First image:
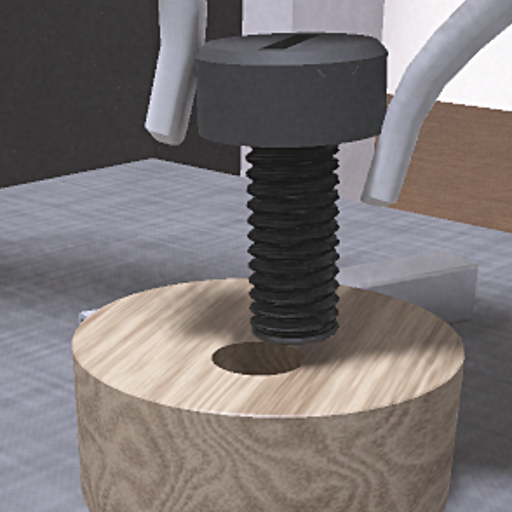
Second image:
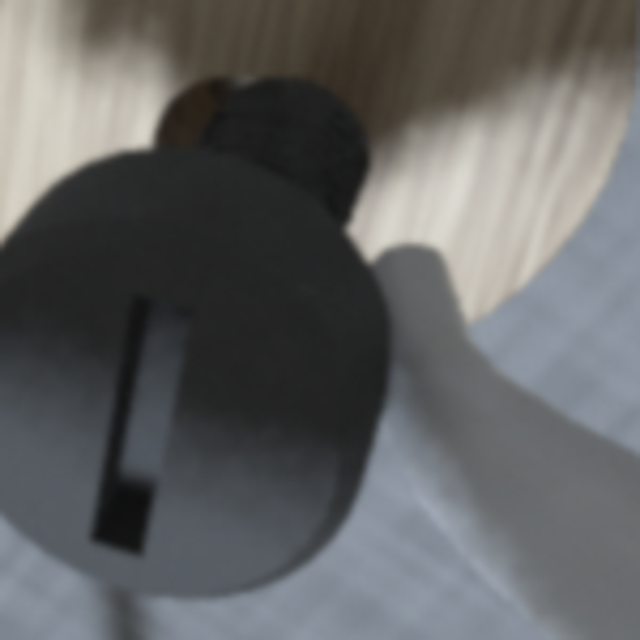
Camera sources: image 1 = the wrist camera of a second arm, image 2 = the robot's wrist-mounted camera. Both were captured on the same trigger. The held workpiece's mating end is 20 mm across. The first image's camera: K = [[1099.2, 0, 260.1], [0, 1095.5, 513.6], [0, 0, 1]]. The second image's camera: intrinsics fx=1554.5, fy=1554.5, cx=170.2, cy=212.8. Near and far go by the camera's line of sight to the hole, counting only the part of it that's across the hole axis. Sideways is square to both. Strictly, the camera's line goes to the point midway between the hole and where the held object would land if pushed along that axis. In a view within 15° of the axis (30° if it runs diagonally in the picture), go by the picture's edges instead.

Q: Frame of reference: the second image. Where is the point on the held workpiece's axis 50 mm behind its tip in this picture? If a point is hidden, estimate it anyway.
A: (169, 372)

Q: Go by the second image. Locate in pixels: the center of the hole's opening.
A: (234, 156)

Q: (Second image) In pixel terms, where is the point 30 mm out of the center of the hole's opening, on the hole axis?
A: (178, 269)

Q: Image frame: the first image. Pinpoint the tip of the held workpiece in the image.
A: (294, 331)

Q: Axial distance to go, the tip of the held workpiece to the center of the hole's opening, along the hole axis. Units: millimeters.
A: 5.5 mm

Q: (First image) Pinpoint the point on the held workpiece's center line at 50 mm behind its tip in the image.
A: (291, 93)

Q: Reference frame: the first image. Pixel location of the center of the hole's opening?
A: (258, 358)

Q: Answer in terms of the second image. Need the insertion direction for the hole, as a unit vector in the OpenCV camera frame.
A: [0.23, -0.43, 0.87]

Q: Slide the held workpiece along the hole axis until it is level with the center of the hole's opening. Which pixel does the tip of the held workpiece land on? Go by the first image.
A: (293, 354)

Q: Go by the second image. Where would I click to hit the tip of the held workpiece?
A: (288, 151)

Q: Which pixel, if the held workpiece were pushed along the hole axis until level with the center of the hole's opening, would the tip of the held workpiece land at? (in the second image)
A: (296, 133)

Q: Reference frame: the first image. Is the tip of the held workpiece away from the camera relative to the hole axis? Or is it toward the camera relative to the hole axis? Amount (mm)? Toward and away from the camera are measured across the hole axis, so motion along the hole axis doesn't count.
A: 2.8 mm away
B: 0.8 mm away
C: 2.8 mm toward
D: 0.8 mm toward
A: A

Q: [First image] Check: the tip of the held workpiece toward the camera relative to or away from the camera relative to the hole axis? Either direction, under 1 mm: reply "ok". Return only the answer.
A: away

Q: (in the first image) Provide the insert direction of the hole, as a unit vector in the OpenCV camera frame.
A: [-0.02, 0.87, 0.49]

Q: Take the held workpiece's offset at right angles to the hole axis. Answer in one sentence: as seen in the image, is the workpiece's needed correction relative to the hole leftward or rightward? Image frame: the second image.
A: Its needed correction is leftward.

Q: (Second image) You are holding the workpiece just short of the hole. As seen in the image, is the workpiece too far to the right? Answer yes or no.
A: Yes
